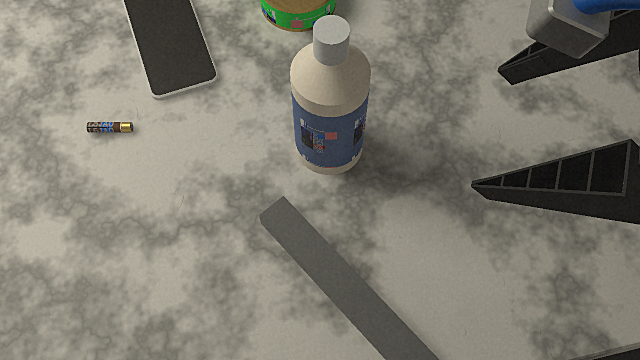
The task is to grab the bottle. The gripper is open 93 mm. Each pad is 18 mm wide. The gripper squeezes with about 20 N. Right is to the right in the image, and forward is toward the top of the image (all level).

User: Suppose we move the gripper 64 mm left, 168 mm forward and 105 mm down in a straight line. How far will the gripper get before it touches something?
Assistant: All the way
